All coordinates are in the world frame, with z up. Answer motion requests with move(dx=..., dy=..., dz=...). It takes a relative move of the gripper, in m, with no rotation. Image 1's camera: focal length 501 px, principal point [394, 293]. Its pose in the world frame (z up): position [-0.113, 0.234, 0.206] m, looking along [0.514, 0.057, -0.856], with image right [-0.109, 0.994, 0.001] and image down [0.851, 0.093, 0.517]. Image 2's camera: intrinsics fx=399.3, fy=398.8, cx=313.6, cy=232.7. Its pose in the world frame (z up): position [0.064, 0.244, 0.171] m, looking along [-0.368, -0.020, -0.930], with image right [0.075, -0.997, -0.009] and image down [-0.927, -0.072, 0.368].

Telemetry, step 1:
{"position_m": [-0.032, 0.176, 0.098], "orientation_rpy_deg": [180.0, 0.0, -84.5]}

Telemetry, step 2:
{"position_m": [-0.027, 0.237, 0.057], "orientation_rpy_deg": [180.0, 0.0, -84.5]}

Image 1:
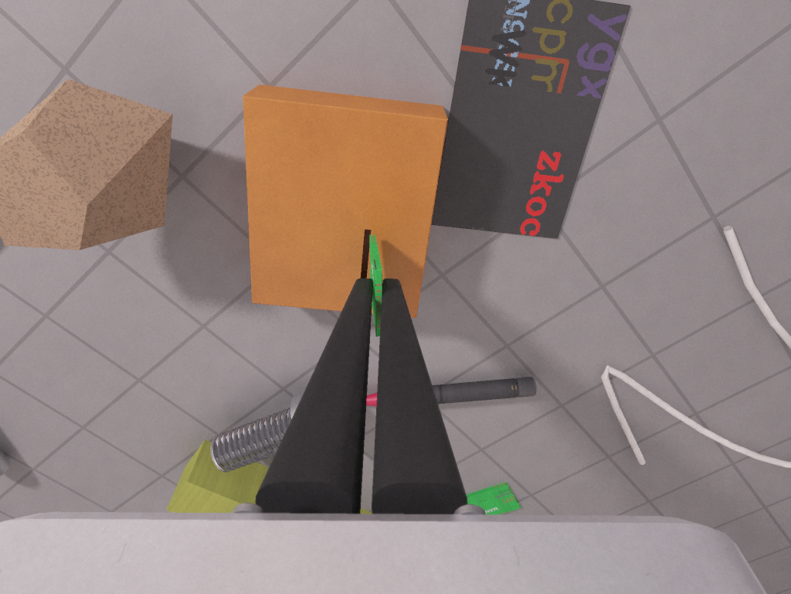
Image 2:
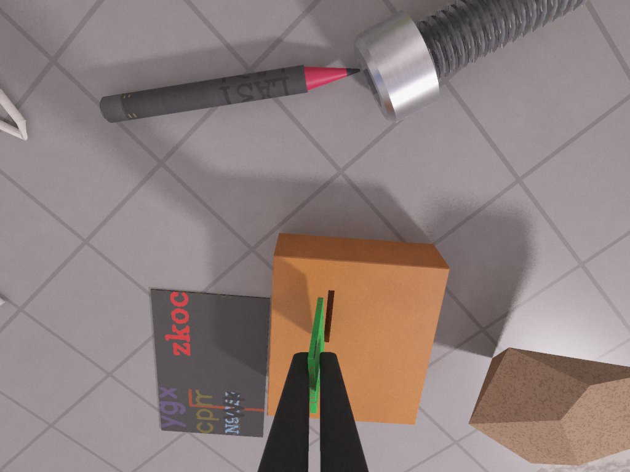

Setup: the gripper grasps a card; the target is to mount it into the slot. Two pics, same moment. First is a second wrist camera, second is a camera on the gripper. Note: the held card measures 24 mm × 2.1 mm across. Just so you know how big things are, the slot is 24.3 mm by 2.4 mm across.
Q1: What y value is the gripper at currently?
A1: 0.237 m

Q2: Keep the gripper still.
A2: move(dx=0.000, dy=0.000, dz=0.000)
